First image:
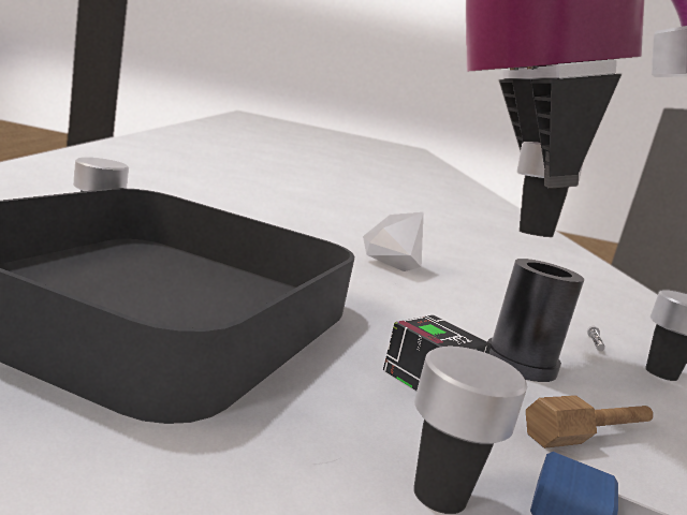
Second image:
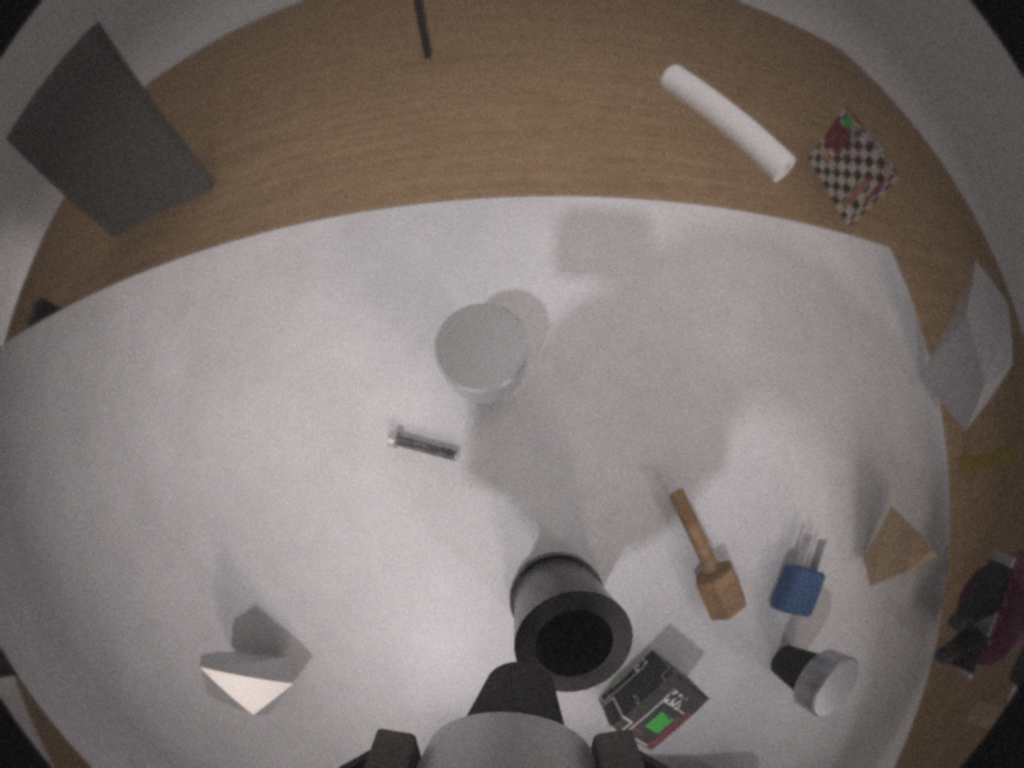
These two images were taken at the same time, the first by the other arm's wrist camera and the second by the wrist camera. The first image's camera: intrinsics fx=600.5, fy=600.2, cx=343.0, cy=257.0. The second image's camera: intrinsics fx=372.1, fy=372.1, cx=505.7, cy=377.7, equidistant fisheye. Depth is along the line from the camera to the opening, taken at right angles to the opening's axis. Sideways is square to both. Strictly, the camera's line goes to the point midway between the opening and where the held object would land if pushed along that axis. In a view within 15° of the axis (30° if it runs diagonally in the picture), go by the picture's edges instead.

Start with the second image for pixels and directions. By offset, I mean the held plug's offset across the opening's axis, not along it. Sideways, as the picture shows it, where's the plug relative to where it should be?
Too far left
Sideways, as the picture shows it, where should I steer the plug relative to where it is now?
Further right
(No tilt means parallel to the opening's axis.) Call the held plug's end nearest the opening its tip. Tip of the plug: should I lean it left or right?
Left.
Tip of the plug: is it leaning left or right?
Right.
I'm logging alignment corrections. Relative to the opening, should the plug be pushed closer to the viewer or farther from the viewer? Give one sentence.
It should be pushed closer to the viewer.
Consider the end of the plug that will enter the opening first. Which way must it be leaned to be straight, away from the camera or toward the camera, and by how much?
Away from the camera, 3°
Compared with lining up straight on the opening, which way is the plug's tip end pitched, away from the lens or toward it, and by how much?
Toward the lens, 3°
